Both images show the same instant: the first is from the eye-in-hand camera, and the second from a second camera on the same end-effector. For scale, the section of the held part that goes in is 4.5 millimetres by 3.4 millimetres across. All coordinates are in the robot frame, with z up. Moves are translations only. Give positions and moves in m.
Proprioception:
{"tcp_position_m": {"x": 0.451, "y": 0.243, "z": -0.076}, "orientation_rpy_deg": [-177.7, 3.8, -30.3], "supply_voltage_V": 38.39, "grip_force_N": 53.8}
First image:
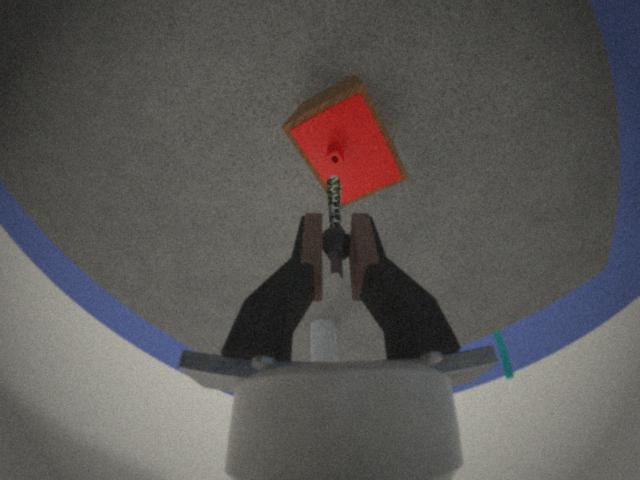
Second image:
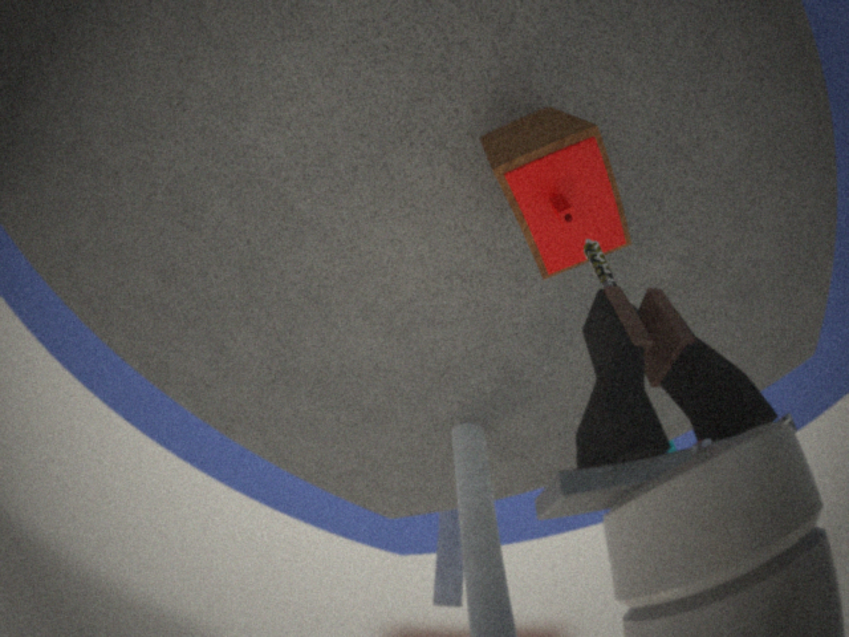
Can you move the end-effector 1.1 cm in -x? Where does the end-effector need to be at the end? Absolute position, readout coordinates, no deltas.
{"x": 0.440, "y": 0.243, "z": -0.076}
